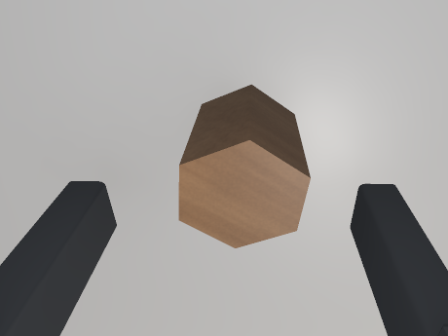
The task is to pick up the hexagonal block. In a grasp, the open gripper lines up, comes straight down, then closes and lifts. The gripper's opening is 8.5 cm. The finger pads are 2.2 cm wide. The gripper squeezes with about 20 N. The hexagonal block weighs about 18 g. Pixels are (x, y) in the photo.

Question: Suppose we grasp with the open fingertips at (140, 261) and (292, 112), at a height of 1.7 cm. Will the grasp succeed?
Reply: Yes.
